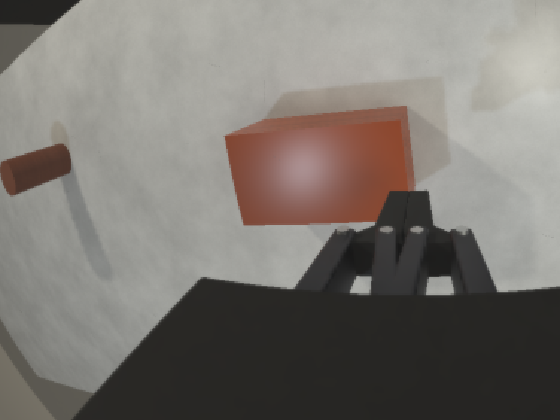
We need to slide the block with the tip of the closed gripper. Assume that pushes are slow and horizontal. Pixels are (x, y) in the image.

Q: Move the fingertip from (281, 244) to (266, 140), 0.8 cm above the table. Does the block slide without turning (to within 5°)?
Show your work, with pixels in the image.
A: In the image, it goes mostly up.
The center of mass is at (326, 163). Projected to the push's height, it's at (334, 155).
The push's line passes left of the center of mass.
Pushing up, left of the center of mass, turns it clockwise.
Answer: No
